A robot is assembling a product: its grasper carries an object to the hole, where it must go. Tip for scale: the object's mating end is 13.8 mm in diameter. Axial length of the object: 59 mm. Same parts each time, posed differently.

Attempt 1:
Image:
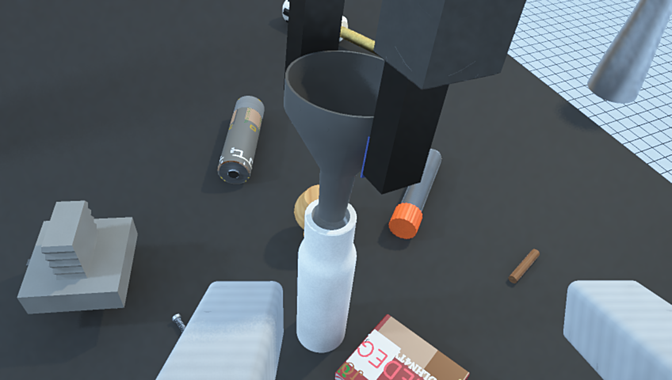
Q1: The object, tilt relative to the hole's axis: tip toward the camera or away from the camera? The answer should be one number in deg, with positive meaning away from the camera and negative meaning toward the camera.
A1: -6
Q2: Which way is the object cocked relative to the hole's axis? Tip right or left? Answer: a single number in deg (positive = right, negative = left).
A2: -3
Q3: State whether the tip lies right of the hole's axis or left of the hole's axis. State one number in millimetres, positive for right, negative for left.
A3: 0
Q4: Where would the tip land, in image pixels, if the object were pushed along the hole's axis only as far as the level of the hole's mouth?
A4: [331, 214]

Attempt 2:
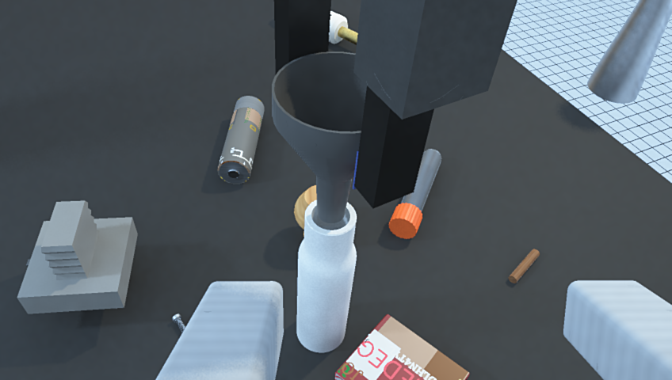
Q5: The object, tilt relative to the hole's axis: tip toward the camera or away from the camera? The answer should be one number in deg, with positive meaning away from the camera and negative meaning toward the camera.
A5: 0
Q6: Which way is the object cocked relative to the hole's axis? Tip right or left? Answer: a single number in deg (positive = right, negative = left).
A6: 0
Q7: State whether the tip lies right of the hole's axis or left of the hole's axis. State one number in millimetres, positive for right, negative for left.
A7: 0
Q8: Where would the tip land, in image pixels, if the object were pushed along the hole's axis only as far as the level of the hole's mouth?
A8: [330, 215]

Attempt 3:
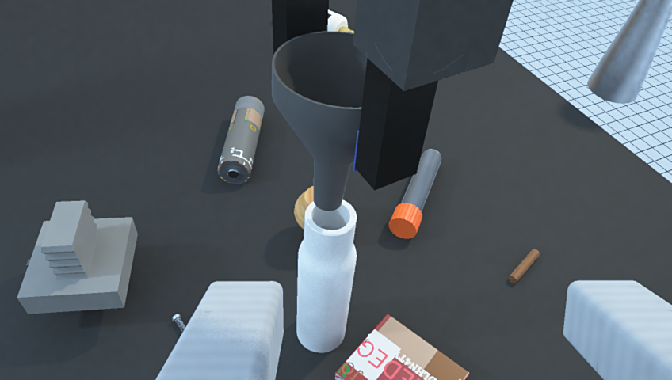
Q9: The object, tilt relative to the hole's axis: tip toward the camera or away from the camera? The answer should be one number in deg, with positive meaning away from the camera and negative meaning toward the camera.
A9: -1
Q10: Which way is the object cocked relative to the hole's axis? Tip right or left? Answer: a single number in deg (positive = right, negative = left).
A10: -2
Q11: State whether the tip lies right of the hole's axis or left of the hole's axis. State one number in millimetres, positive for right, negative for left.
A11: -2
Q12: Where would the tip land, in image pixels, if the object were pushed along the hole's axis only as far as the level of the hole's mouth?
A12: [326, 217]

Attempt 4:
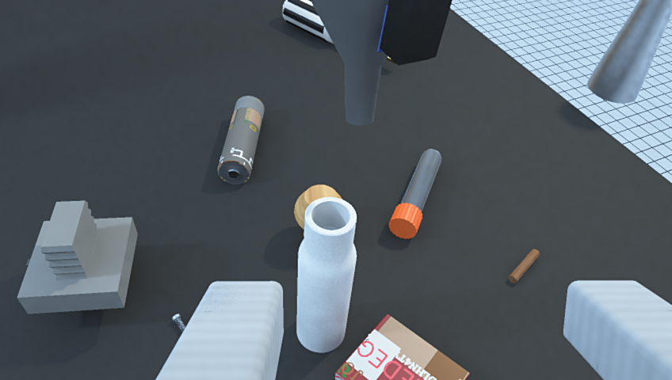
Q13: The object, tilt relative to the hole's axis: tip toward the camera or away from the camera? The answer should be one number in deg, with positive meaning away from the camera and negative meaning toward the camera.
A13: -13
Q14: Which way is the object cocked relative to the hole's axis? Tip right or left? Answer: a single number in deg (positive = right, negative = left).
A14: 3
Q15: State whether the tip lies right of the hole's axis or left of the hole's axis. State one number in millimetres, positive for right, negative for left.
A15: 7
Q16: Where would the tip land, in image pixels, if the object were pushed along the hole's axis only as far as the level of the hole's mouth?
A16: [353, 173]

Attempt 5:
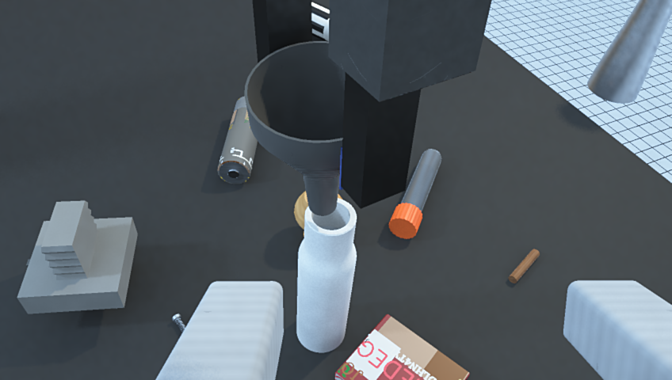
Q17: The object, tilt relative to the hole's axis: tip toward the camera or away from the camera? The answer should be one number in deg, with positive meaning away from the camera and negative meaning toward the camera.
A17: 7
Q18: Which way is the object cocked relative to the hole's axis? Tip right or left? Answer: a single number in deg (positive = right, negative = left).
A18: 3
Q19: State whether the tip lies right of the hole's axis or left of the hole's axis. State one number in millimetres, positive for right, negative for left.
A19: -4
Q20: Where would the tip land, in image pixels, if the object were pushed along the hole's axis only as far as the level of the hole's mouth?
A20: [321, 218]

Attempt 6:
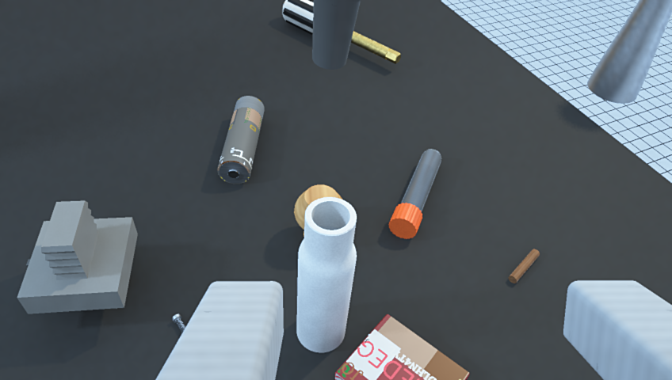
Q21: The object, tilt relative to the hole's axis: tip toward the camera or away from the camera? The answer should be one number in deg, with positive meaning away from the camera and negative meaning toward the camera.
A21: 4
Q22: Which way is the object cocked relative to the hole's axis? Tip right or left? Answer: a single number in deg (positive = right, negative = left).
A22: -3
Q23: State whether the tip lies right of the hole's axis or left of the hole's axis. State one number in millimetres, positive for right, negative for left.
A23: -5
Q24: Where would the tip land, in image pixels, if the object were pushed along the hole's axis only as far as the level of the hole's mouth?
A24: [320, 199]

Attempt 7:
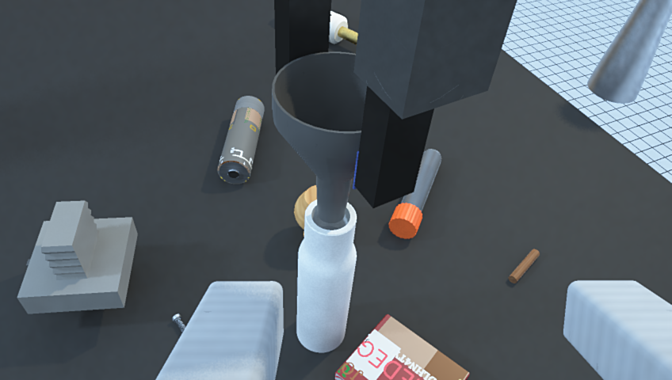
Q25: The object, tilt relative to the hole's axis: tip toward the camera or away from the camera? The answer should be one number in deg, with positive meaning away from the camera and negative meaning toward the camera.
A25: 0
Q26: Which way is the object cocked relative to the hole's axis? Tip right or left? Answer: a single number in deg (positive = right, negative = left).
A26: 0
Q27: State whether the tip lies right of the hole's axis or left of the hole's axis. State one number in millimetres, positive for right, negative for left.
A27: 0
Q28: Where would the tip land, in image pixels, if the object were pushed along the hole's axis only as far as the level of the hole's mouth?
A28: [330, 215]

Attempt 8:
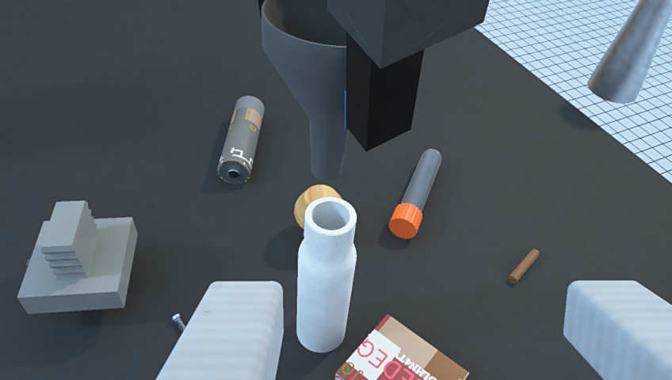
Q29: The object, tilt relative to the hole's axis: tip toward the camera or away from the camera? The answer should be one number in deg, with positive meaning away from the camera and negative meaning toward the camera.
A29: -4
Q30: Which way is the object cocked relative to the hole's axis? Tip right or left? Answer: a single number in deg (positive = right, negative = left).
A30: 0
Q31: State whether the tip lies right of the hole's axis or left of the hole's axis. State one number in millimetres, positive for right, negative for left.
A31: -3
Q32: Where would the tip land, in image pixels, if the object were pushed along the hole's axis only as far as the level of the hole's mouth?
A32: [322, 218]
